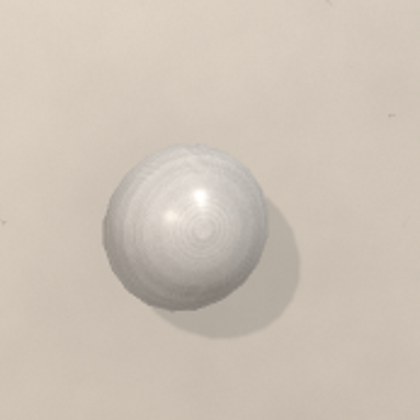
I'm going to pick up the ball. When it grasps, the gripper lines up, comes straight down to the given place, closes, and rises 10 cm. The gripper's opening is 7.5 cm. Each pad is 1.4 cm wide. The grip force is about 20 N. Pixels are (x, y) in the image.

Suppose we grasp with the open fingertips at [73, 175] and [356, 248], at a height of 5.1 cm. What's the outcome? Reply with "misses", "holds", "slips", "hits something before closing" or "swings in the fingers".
misses
